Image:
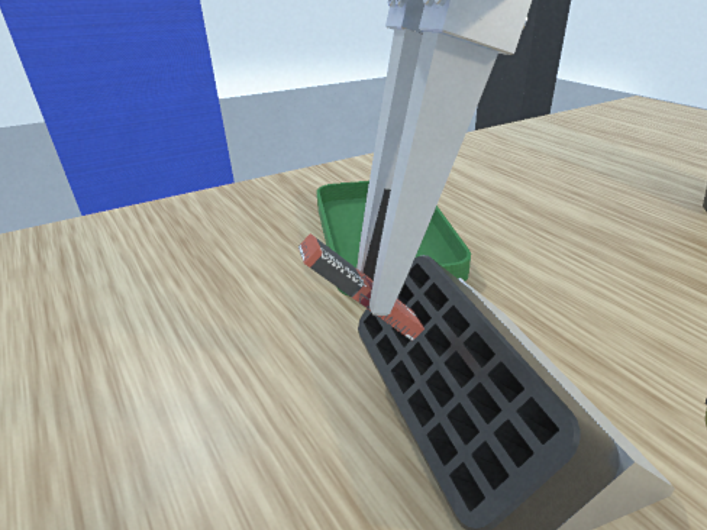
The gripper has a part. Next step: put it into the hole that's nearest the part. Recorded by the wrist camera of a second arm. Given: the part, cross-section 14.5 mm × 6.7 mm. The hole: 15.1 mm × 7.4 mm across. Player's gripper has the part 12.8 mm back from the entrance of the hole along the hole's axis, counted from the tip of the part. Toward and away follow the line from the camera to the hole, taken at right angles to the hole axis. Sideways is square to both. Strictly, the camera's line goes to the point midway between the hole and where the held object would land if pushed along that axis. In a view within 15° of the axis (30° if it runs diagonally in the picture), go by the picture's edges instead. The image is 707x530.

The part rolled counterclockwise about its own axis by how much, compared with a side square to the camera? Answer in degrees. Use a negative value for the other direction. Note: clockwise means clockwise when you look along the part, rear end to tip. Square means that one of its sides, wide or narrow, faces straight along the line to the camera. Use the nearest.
-13
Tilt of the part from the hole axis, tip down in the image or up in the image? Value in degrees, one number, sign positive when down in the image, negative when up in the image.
3
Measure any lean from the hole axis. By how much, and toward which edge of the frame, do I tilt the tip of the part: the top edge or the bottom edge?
3° toward the top edge
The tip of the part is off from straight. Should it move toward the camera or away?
away
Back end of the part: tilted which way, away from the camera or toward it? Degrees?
Away from the camera, 5°
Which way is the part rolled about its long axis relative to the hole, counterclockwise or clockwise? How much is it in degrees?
0 deg
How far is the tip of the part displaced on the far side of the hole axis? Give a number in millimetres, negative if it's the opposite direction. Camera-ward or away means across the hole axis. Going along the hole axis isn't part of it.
3.7
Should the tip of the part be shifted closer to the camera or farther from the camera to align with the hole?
Closer
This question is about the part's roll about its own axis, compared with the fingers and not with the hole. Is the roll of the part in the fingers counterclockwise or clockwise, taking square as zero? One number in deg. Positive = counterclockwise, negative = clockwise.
0
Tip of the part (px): (412, 325)
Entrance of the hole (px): (437, 339)
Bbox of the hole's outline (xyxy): [423, 322, 452, 357]
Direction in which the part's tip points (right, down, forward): [0.67, 0.51, 0.54]
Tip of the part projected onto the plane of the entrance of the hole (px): (431, 337)
